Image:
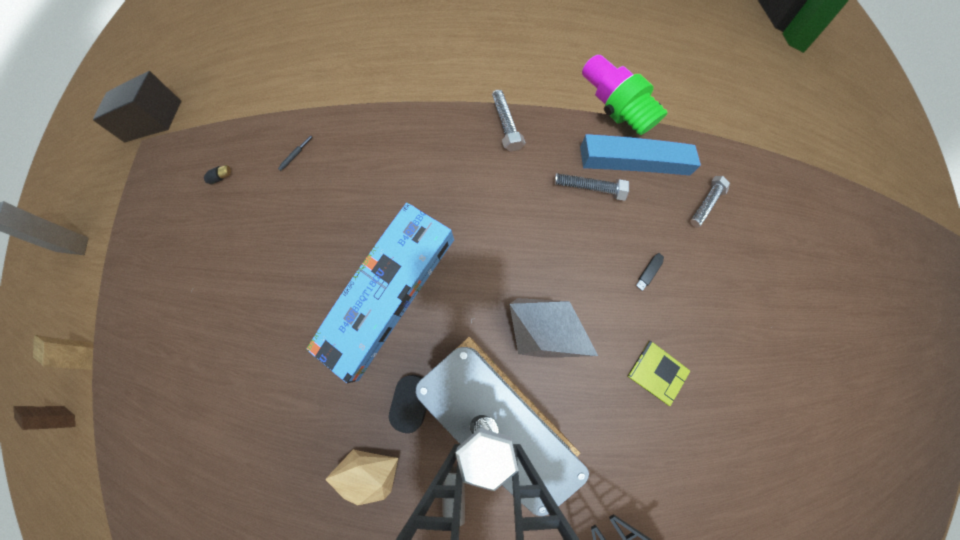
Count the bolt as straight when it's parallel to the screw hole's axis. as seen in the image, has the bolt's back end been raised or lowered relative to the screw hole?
it's been raised.
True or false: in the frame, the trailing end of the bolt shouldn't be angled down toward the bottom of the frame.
False
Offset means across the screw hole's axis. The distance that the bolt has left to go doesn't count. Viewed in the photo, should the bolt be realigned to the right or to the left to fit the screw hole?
Left
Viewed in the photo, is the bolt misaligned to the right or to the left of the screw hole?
Right
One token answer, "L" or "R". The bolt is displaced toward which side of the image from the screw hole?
R
